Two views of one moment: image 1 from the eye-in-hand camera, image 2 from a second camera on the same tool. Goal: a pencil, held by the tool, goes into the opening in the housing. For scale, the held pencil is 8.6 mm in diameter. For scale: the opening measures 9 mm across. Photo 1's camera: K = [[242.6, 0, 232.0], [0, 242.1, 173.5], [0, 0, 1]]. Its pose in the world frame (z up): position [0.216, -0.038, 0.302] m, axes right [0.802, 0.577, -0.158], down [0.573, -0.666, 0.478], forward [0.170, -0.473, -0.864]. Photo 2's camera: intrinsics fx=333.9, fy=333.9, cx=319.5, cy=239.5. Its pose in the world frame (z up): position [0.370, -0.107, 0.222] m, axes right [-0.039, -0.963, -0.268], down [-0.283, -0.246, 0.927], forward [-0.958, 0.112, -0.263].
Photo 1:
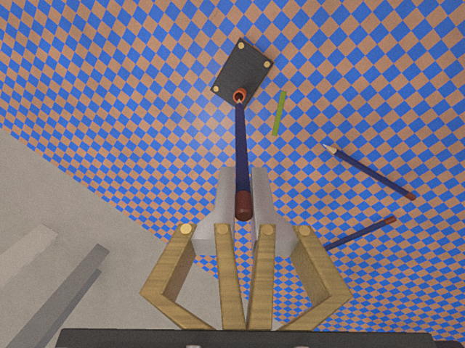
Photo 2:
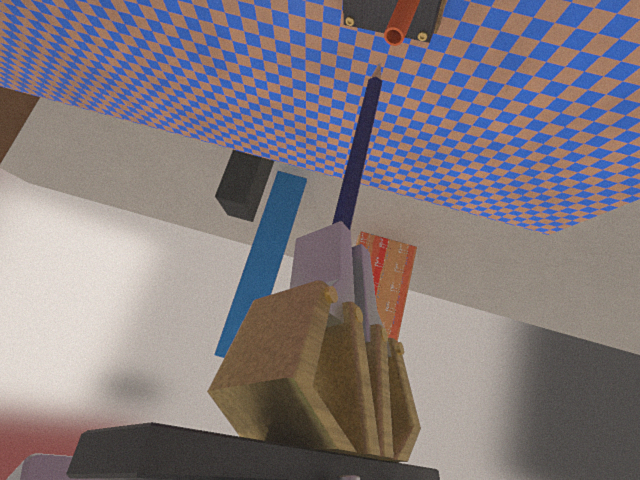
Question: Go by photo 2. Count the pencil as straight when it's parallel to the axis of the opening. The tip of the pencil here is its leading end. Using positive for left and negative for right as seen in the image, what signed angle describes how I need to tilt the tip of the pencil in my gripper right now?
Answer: -6°
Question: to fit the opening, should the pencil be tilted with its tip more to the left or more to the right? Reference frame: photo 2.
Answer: right
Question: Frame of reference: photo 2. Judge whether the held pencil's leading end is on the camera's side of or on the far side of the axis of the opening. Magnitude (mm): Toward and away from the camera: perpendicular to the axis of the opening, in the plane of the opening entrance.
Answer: camera's side, 1.3 mm
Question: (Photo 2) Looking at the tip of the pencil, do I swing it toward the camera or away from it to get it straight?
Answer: Toward
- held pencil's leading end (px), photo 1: (239, 99)
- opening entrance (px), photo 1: (238, 96)
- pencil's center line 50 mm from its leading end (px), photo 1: (240, 124)
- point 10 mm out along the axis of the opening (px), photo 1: (238, 97)
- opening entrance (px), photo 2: (393, 36)
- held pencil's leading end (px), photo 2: (379, 63)
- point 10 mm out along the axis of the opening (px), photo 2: (388, 50)
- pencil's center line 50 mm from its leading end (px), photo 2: (365, 125)
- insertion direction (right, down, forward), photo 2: [0.37, -0.90, 0.24]
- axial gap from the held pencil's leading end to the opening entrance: 21.8 mm
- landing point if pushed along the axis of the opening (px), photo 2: (392, 34)
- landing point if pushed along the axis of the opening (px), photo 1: (240, 96)
